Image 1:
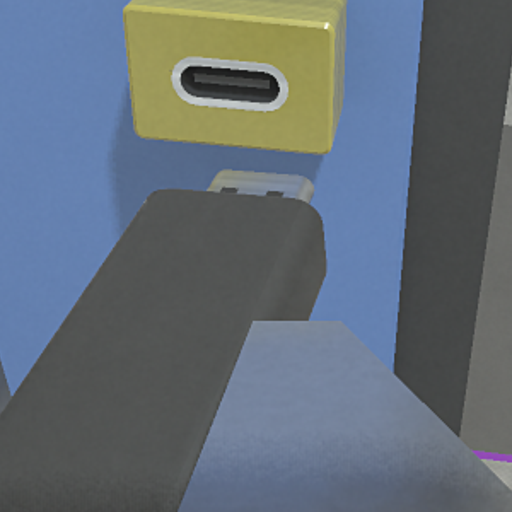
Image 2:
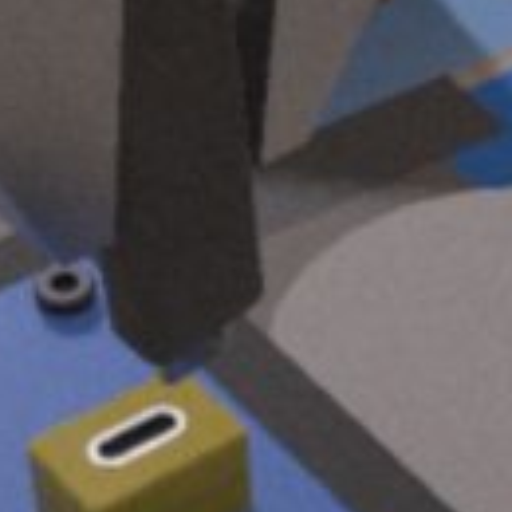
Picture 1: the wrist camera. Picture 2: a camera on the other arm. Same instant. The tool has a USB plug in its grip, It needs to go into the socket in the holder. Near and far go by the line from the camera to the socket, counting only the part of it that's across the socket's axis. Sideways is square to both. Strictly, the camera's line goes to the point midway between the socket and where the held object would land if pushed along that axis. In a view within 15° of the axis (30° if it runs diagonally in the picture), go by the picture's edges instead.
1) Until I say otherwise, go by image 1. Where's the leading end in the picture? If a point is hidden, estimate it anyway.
[265, 184]
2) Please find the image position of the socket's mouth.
[230, 84]
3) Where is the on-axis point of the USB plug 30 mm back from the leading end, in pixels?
[120, 463]
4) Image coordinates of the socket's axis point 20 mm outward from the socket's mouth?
[172, 189]
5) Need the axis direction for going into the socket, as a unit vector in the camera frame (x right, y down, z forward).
[0.04, -0.58, 0.82]
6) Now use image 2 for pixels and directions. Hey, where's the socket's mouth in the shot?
[137, 436]
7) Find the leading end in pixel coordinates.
[195, 359]
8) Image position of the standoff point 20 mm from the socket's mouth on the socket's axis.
[119, 278]
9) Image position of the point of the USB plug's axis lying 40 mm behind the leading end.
[149, 51]
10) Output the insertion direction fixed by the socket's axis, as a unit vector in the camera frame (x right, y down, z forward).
[0.01, 0.70, 0.72]
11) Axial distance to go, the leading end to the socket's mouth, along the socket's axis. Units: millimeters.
10.3 mm
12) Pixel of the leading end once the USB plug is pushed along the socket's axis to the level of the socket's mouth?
[202, 437]
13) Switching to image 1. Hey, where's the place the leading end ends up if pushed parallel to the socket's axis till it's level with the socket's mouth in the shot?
[284, 132]
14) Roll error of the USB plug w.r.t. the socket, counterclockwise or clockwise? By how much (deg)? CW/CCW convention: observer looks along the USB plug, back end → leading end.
counterclockwise, 5 degrees
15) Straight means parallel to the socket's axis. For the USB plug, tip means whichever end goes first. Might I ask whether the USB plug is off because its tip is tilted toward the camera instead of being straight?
Yes
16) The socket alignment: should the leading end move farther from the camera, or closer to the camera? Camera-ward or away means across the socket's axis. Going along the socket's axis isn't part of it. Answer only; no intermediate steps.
closer
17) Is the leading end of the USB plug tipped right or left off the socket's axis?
right
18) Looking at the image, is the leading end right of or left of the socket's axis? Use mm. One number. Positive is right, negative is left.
6.0
